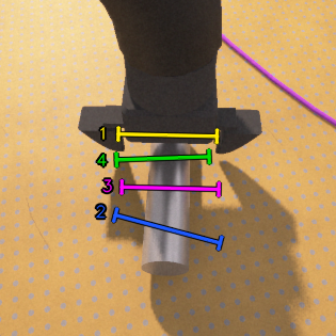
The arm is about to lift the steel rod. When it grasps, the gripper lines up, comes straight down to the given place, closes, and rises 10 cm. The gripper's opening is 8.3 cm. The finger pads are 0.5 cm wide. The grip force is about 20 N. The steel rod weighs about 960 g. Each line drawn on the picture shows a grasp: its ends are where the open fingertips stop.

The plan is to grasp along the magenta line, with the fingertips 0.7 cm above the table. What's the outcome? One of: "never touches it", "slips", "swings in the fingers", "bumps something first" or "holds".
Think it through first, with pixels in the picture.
Open fingertips: (121, 186) and (218, 189)
Way in: clear.
The fingers overlap it by 2.8 cm from their tips.
Width at the pads: 3.5 cm
Once gripped, the pads press on it head-on.
Weight: about 960 g
Center of mass: (168, 189), 0.6 cm horizontally from the middle of where it's gripped
The pads can hold that.
Answer: holds
